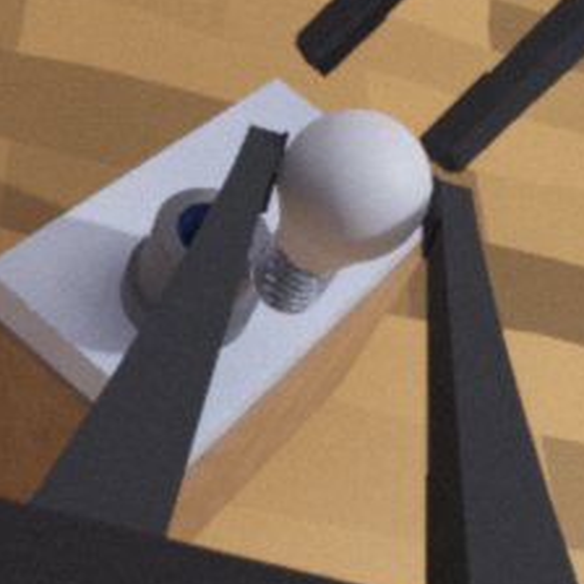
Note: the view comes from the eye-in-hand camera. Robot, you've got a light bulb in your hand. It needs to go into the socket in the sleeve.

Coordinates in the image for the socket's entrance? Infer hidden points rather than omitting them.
(215, 231)
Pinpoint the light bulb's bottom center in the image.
(282, 285)
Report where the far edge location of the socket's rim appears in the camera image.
(228, 206)
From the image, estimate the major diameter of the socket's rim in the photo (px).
79
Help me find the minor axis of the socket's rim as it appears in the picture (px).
58
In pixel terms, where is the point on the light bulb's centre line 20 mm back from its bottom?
(328, 221)
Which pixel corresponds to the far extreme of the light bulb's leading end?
(293, 260)
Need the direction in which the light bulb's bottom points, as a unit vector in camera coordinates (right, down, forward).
[-0.48, 0.63, 0.61]
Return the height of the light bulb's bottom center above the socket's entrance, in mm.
3.7
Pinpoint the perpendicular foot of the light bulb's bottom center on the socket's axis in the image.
(220, 219)
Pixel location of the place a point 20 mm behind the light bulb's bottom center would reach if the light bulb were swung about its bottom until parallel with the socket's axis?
(317, 217)
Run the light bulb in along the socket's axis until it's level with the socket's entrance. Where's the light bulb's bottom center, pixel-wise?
(276, 296)
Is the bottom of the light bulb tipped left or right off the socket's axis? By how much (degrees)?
6° left
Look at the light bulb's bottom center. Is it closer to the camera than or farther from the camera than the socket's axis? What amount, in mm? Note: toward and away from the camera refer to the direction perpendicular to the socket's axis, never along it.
8.3 mm closer
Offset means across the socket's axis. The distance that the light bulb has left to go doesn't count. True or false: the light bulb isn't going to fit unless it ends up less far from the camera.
False
